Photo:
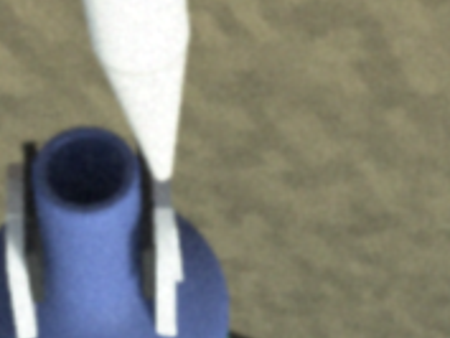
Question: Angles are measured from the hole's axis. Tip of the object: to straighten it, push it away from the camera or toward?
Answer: Away
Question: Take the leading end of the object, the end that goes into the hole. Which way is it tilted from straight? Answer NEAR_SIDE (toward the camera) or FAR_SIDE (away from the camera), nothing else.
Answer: NEAR_SIDE
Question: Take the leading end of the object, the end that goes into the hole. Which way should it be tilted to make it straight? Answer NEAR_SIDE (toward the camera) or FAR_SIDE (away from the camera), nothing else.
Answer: FAR_SIDE
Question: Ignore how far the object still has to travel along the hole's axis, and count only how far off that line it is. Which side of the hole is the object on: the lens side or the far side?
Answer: the lens side
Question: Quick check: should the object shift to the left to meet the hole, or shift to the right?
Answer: It should shift to the left.
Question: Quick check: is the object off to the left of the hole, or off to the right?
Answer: It's off to the right.
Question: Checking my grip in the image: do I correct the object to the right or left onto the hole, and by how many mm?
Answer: Left, 10 mm
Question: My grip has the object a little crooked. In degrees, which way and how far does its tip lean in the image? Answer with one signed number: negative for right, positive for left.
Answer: -5°
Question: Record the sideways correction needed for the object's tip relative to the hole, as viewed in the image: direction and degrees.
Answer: Left, 5°
